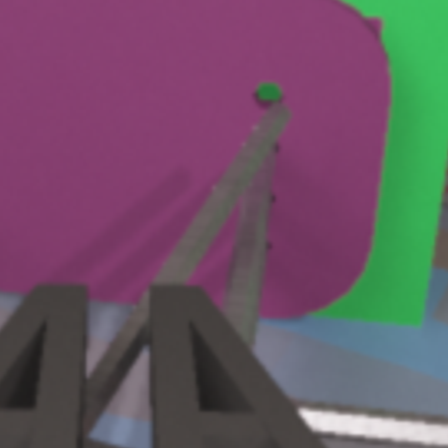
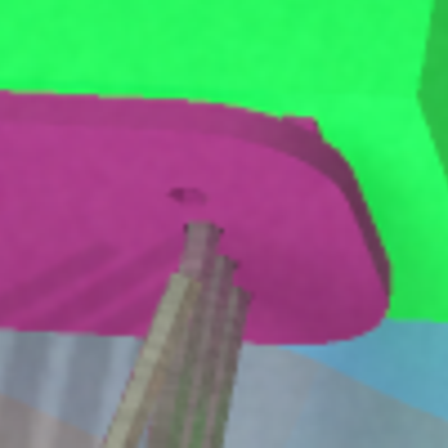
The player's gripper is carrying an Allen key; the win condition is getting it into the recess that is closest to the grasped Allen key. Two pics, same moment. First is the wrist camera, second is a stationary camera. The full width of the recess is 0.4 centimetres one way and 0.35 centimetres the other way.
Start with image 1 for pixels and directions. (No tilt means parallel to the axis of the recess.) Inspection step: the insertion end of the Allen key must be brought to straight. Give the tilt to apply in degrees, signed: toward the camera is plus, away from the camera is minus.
-8°

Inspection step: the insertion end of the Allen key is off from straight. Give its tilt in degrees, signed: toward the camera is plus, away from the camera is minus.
8°

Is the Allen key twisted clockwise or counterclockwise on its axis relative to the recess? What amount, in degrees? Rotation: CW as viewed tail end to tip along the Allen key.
Hard to tell from this view: somewhere between 12 degrees clockwise and 21 degrees counterclockwise. A closer look or another angle would help.

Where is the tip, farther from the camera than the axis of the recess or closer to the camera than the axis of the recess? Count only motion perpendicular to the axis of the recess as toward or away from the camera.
closer

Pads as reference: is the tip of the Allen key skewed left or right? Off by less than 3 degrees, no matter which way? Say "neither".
right

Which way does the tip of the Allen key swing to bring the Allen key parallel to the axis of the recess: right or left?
left

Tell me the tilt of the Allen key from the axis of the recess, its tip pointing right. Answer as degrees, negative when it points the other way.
13
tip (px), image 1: (279, 112)
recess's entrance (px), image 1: (268, 96)
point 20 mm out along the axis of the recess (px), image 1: (257, 161)
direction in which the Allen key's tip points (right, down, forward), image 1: [0.41, -0.54, 0.73]
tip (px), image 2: (187, 277)
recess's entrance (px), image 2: (188, 196)
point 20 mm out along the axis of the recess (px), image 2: (148, 399)
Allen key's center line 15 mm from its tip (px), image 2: (124, 433)
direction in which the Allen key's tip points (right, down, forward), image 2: [0.31, -0.85, 0.42]
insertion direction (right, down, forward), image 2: [0.10, -0.82, 0.56]
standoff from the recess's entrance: 9 mm
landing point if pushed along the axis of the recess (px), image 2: (204, 190)
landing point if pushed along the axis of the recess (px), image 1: (283, 86)

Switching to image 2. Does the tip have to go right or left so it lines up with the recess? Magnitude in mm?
left, 1 mm
